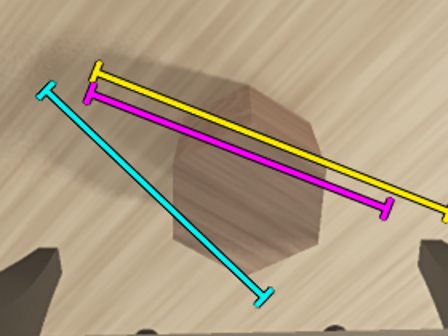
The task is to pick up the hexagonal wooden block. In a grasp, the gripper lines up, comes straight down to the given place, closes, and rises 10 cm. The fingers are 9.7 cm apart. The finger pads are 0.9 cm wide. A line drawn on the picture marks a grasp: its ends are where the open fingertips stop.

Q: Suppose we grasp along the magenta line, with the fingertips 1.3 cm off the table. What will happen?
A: It's held firmly, and lifts cleanly.
